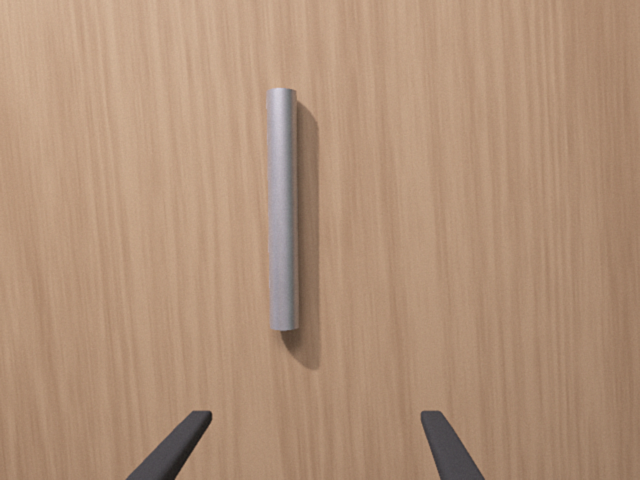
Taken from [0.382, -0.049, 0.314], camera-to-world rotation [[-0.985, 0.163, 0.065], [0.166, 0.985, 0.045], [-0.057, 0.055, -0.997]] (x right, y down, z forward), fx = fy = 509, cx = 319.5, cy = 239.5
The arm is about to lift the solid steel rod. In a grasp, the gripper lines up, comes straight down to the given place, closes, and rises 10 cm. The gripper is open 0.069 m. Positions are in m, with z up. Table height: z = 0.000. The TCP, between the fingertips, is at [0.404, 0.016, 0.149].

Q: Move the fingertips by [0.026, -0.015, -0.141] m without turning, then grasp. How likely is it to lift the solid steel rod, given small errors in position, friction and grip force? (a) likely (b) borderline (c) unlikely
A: b

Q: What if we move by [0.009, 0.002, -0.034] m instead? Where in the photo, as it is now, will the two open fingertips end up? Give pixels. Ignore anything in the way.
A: [213, 389] and [385, 389]

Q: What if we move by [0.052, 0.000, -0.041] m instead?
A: [119, 394] and [281, 394]

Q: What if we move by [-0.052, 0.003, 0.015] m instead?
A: [368, 424] and [607, 424]

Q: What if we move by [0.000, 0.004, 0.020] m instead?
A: [196, 457] and [432, 459]

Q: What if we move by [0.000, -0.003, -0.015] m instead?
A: [222, 393] and [413, 392]

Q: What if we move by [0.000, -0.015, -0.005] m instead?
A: [208, 368] and [411, 367]

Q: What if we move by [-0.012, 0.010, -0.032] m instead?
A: [267, 405] and [443, 405]
